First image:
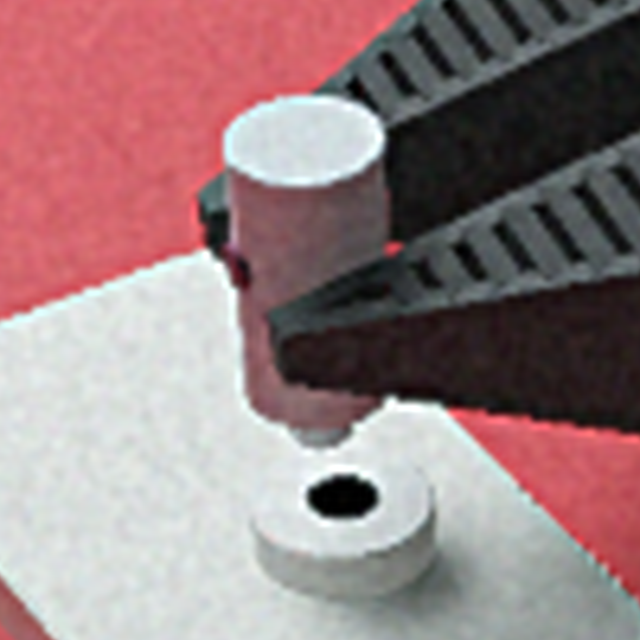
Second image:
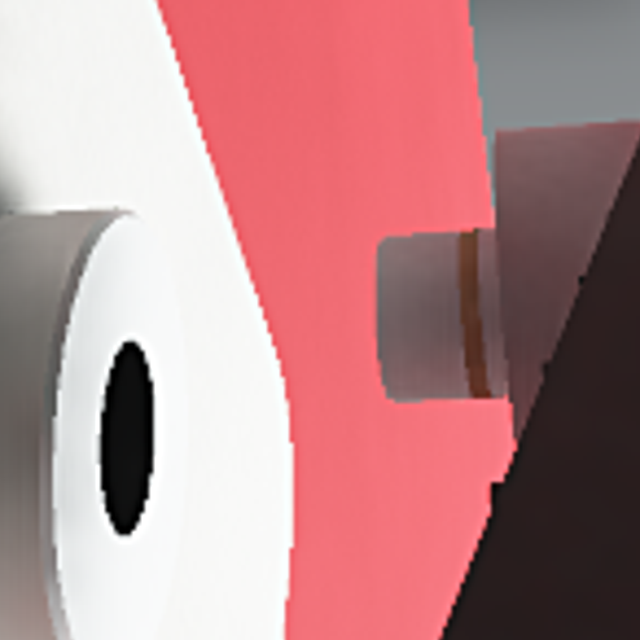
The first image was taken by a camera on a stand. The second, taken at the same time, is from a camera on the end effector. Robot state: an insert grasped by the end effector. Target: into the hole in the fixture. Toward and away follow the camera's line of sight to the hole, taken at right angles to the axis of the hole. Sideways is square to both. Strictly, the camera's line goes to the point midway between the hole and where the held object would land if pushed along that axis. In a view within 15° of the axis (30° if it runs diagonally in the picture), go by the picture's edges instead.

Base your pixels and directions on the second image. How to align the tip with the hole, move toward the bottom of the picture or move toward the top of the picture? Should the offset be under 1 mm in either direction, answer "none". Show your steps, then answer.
Tip at [385, 317], hole at [129, 435]
Gap along the axis ≈ 11.6 mm
Pushed straight in, it lands at [130, 333]
Its miss has a component of 102.8 px toward the top of the picture
Scale that way ≈ 24.9 px/mm
Offset = 102.8 / 24.9 = 4.1 mm
So: down
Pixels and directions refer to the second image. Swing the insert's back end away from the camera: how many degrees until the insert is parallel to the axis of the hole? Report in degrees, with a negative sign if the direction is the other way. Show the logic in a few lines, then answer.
If it were straight, the insert would be seen about 81° from end-on
It's seen about 82° from end-on
Its back end leans 82 - 81 = 1° further from the camera, so its tip points nearer to the camera
So: -1
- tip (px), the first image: [322, 430]
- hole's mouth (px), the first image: [343, 497]
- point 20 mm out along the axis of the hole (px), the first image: [337, 339]
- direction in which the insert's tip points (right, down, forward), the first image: [0.05, 0.81, 0.58]
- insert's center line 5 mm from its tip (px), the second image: [498, 311]
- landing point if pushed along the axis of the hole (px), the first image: [325, 521]
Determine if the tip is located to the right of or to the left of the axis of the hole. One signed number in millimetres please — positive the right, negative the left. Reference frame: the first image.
-1.8
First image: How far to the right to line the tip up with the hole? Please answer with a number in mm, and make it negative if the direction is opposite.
+1.8
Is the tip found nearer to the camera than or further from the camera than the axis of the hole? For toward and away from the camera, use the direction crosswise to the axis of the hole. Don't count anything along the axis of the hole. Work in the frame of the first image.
nearer
